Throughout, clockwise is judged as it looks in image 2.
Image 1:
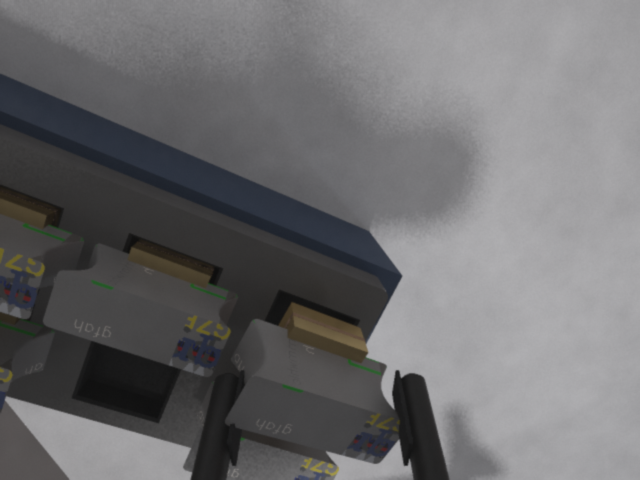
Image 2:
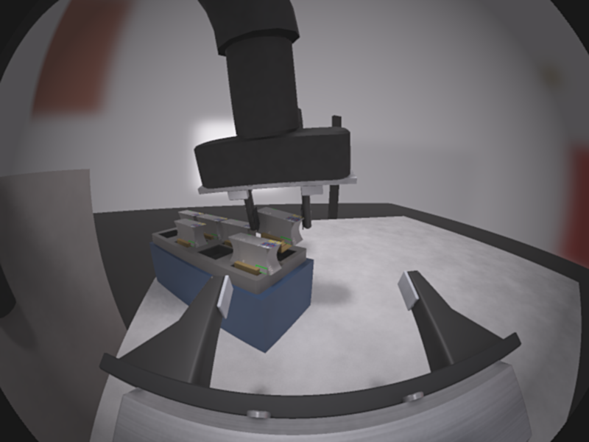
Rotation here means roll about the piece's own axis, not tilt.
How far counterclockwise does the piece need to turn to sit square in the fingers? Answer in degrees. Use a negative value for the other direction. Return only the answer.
28
